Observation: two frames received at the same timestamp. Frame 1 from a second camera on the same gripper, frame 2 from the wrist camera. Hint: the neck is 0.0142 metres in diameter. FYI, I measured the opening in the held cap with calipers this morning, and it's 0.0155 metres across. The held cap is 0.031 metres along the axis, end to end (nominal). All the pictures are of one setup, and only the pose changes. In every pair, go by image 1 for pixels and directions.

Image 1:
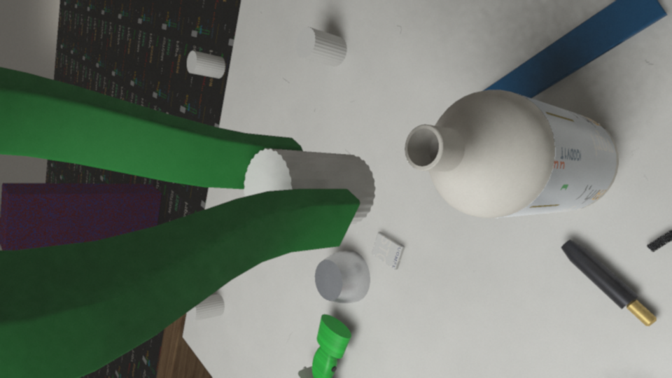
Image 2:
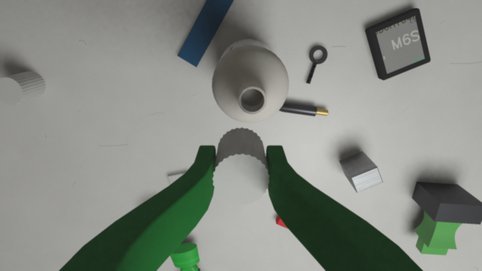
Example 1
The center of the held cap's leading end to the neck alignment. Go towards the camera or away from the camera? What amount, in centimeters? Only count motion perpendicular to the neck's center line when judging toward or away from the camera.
1.5 cm towards

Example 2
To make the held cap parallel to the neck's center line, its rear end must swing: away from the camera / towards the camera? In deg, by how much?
0°
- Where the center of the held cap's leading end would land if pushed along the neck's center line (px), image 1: (383, 189)
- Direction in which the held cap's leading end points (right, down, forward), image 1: [0.72, 0.00, 0.69]
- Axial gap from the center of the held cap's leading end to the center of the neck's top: 1.7 cm

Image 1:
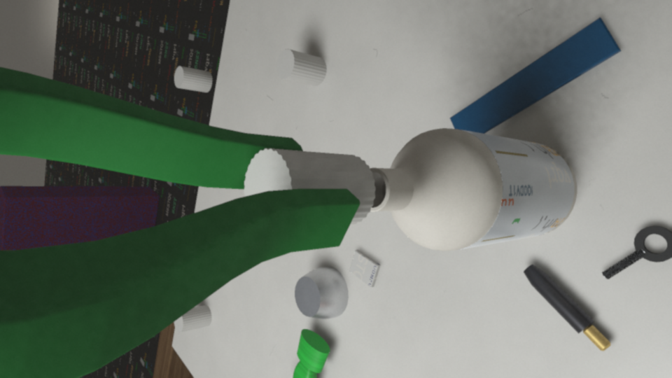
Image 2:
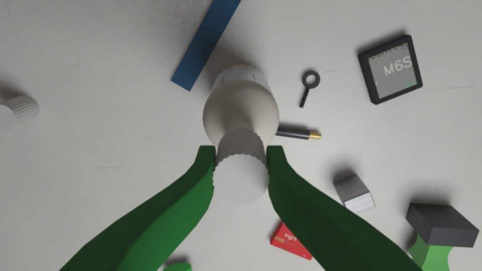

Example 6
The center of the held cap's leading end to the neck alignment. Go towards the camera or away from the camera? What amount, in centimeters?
0.0 cm

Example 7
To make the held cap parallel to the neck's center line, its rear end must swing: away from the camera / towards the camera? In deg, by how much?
0°
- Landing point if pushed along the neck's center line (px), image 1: (372, 189)
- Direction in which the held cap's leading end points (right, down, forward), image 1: [0.72, 0.00, 0.69]
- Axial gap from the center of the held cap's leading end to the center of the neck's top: 1.1 cm

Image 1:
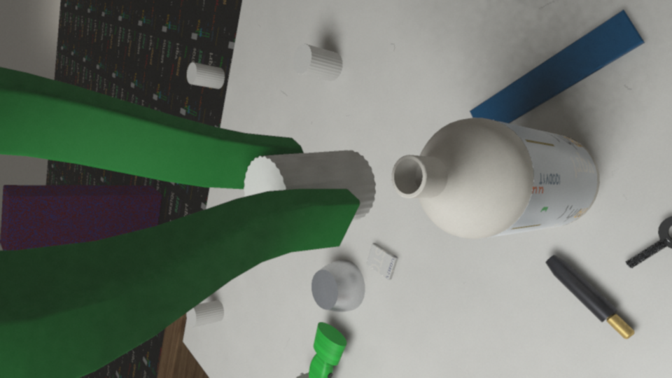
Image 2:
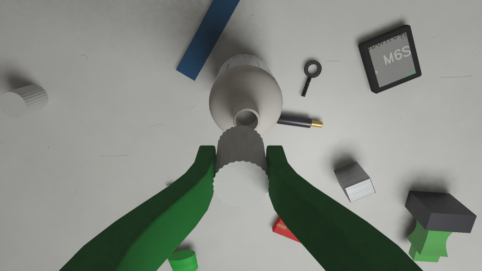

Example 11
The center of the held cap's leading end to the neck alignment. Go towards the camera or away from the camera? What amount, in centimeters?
0.6 cm towards

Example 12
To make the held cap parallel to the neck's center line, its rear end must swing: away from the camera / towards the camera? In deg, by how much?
3° towards
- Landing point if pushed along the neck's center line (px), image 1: (394, 185)
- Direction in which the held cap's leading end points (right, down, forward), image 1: [0.76, -0.11, 0.64]
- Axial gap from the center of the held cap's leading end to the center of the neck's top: 2.1 cm

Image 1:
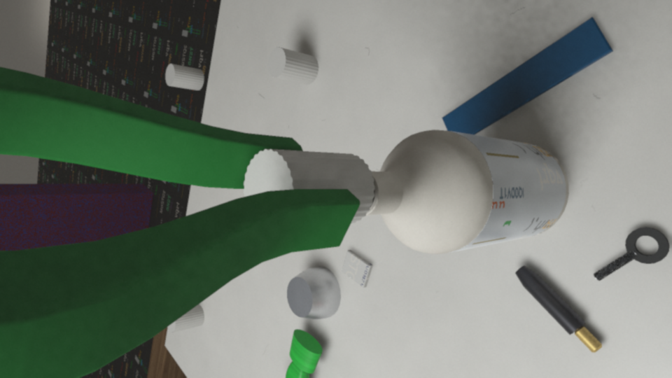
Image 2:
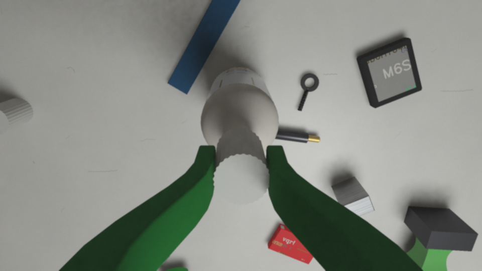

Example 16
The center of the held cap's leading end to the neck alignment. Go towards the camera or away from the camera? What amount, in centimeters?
0.0 cm

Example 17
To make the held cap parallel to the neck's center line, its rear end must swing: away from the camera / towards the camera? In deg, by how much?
1° away
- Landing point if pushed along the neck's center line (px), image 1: (362, 188)
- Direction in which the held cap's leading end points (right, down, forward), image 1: [0.70, -0.02, 0.71]
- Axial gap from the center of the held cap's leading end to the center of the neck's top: 0.6 cm

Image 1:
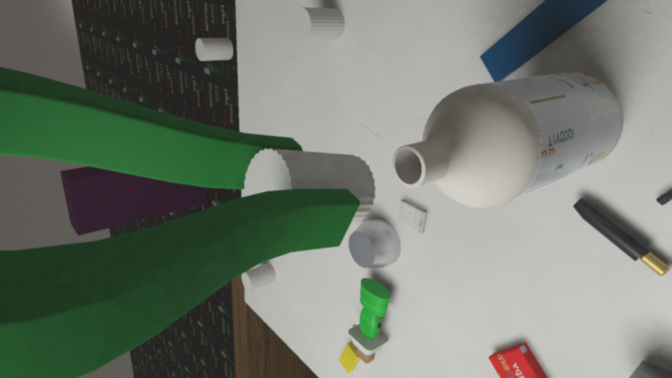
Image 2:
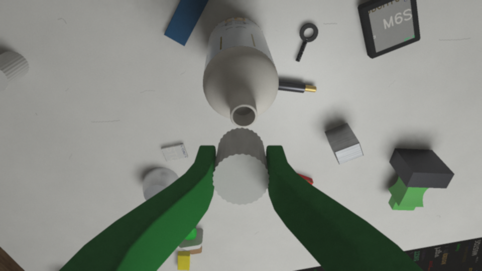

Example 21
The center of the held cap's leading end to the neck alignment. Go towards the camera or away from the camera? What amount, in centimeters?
0.5 cm towards

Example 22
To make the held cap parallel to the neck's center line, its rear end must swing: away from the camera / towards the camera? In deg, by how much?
8° away
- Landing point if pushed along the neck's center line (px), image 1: (398, 175)
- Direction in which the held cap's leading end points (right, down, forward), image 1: [0.72, 0.00, 0.69]
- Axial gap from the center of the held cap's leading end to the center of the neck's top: 2.2 cm

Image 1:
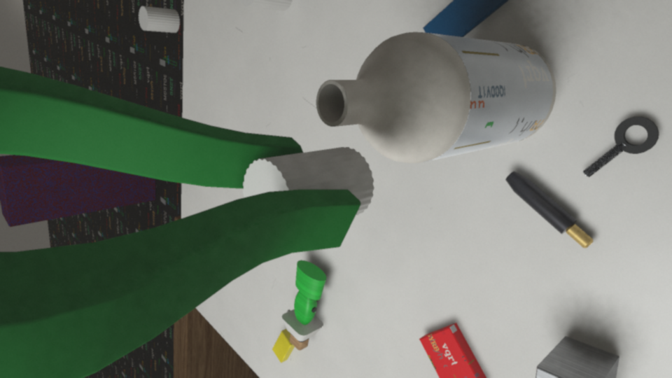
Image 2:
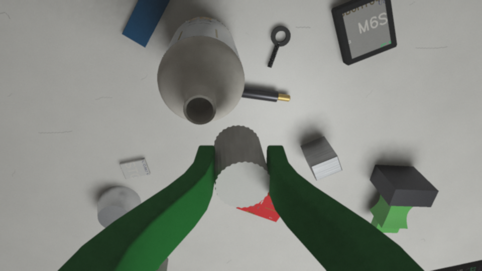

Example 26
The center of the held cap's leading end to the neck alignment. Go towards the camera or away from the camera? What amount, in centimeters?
0.3 cm away

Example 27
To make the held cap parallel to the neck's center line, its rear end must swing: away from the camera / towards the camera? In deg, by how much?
0°
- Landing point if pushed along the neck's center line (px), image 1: (348, 181)
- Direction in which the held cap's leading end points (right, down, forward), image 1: [0.72, -0.17, 0.68]
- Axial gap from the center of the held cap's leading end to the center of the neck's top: 0.0 cm
